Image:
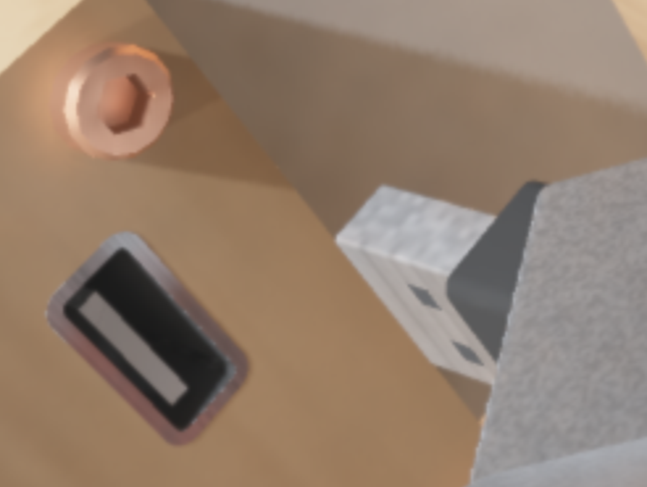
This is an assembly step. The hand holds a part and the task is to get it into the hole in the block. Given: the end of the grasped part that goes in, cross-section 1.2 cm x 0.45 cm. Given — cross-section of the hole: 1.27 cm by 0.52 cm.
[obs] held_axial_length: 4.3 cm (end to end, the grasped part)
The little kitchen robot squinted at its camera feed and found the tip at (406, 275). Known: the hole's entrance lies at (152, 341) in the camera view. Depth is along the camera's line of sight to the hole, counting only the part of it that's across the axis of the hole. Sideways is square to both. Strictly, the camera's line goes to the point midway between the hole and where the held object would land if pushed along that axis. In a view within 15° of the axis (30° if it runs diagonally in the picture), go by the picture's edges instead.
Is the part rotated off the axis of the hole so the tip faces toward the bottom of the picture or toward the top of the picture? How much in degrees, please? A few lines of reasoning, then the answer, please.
Tip at (406, 275)
10 mm back along its center line: (521, 312)
If it were straight, that would be at (521, 312)
The difference has a component of 0.2 px toward the top of the picture
At about 17.92 px/mm, that's 0.2 / 17.92 = 0.0 mm
Its back end leans asin(0.0 / 10) = 0° that way
Final answer: 0 degrees
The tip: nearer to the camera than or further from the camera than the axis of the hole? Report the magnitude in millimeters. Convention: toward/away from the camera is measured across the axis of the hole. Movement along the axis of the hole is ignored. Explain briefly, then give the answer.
Tip at (406, 275), hole at (152, 341)
Gap along the axis ≈ 12.6 mm
Pushed straight in, it lands at (279, 234)
Its miss has a component of 71.5 px further from the camera
Scale that way ≈ 13.22 px/mm
Offset = 71.5 / 13.22 = 5.4 mm
Final answer: 5.4 mm further
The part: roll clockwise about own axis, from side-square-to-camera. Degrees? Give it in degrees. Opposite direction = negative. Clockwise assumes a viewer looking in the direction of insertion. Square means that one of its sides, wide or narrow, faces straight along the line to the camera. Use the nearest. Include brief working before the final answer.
Across its tip, its midline runs from (382, 304) to (430, 247)
Square to the camera, that would run from (393, 311) to (419, 240)
So it's rolled about 26° clockwise
Final answer: +26
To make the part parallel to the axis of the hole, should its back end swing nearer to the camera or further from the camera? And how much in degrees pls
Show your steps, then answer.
Tip at (406, 275)
10 mm back along its center line: (521, 312)
If it were straight, that would be at (521, 312)
The difference has a component of 0.4 px nearer to the camera
At about 12.21 px/mm, that's 0.4 / 12.21 = 0.0 mm
Its back end leans asin(0.0 / 10) = 0° that way
Final answer: 0 degrees
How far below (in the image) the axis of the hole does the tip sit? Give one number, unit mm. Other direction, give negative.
-8.7
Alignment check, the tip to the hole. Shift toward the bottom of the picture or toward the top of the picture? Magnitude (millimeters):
8.7 mm down
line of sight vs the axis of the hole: 36 degrees
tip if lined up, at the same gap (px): (279, 393)
